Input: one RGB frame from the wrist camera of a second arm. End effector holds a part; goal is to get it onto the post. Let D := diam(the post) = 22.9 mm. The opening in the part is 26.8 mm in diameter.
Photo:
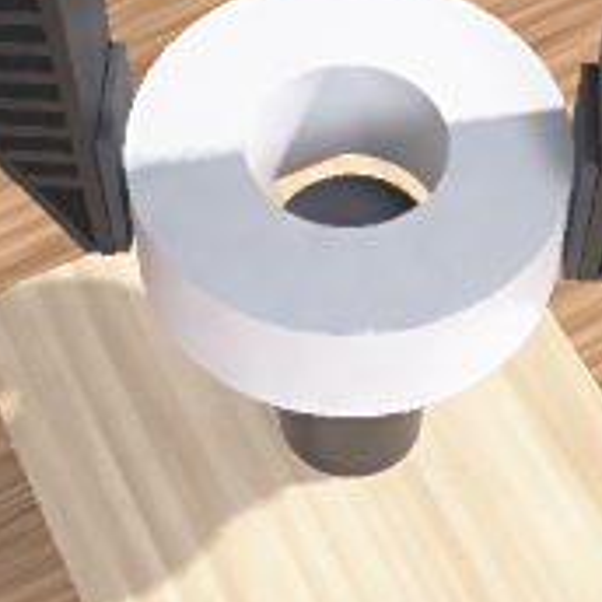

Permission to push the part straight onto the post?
Yes. It's lined up and straight, so guide it straight on.
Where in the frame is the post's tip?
[352, 240]
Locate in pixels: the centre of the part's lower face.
[346, 231]
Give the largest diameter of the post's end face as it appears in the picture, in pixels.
164 px
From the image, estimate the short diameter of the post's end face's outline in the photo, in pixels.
136 px
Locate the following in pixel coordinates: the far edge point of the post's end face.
[352, 173]
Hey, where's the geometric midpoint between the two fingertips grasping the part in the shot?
[347, 217]
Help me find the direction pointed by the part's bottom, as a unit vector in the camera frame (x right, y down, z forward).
[0.06, 0.59, 0.81]
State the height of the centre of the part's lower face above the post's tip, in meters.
0.0003 m
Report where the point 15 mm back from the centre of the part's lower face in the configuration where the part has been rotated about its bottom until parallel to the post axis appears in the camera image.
[346, 168]
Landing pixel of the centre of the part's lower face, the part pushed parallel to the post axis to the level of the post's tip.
[346, 232]
